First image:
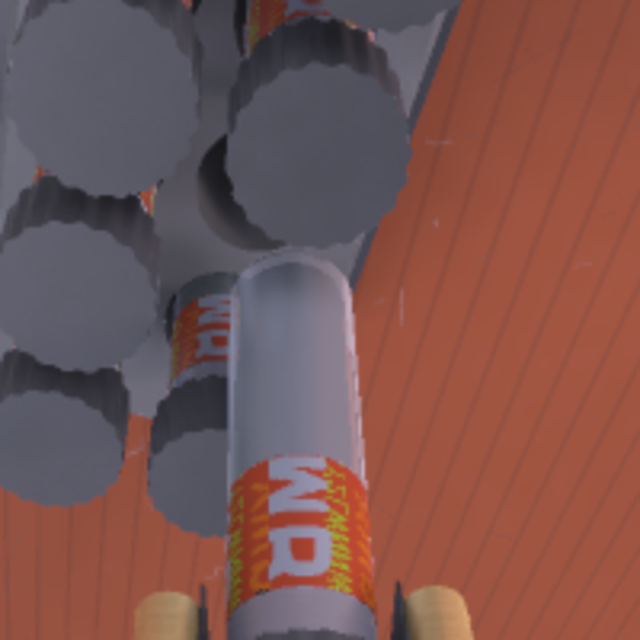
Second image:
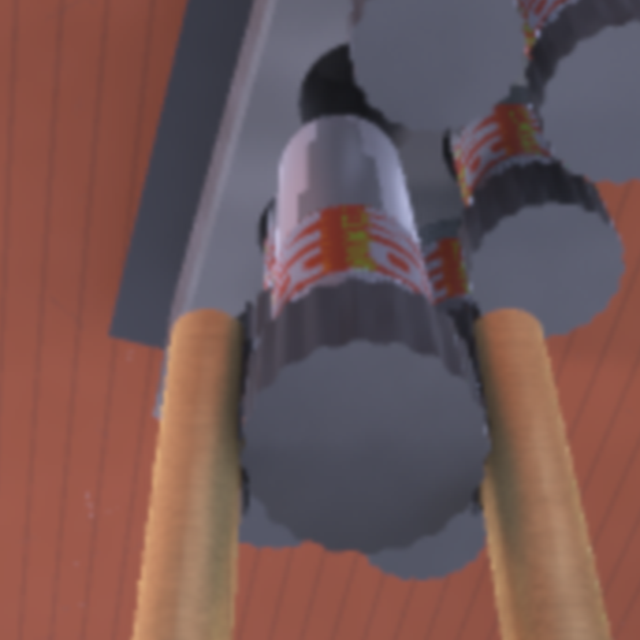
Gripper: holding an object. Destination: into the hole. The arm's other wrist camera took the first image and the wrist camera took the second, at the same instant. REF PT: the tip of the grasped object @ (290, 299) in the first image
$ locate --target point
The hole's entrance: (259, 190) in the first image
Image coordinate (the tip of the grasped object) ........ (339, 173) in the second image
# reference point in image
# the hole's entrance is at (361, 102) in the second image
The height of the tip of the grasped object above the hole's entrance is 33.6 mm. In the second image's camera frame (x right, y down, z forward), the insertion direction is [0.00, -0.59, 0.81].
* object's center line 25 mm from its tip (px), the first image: (294, 409)
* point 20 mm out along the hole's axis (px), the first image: (260, 247)
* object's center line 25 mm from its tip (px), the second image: (344, 227)
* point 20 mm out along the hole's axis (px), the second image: (365, 147)
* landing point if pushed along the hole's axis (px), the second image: (335, 94)
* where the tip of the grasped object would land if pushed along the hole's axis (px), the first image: (286, 198)
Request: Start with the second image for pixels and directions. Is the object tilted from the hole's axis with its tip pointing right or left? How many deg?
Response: 1° left
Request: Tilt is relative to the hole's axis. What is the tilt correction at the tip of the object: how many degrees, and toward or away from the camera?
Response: 7° toward the camera
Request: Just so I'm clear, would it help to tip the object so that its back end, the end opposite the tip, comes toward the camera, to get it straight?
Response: No
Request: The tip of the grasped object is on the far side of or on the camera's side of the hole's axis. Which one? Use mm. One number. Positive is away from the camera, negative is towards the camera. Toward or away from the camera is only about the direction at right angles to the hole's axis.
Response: -2.1
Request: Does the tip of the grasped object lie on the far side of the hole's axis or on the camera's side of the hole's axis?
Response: camera's side
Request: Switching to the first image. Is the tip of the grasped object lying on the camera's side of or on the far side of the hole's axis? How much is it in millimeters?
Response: 1.7 mm to the far side
